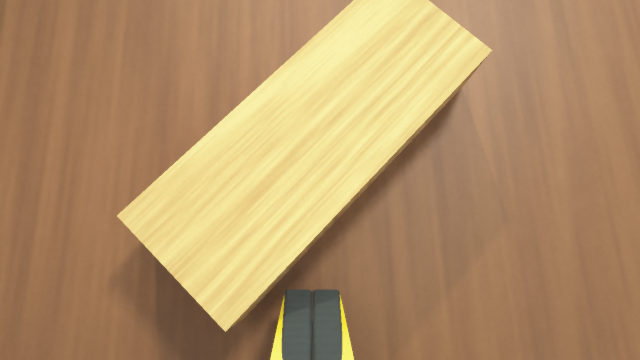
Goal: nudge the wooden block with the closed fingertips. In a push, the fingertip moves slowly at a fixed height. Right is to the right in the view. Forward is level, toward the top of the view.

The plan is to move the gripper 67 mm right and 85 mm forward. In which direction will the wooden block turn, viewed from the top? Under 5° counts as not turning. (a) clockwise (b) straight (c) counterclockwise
b
